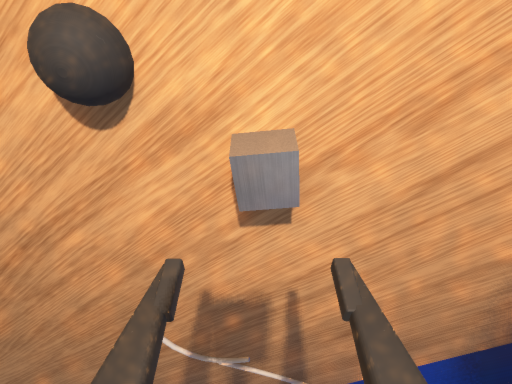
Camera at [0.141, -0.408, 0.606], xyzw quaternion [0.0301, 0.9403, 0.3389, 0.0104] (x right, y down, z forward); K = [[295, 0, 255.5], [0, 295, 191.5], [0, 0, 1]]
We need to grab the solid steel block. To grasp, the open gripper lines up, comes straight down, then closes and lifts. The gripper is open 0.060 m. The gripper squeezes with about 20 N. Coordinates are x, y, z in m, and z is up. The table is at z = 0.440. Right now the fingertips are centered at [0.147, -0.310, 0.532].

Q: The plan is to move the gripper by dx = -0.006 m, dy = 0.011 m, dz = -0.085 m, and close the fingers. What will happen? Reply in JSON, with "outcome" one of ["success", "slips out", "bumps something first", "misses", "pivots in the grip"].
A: {"outcome": "success"}

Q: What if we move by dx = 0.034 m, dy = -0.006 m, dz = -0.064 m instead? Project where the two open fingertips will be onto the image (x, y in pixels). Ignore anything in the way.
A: [143, 166] and [250, 165]

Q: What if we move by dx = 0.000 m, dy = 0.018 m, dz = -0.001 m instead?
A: [193, 286] and [326, 285]

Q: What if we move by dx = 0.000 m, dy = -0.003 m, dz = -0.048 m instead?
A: [199, 184] and [313, 183]

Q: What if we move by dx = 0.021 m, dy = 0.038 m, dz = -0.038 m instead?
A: [174, 250] and [275, 250]

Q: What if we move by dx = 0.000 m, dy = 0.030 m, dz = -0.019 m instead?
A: [203, 267] and [318, 267]

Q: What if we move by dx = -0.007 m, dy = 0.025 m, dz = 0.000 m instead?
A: [209, 296] and [340, 295]

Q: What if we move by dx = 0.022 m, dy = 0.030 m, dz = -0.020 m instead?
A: [162, 269] and [276, 268]

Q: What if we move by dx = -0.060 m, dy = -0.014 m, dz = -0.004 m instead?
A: [332, 225] and [490, 224]
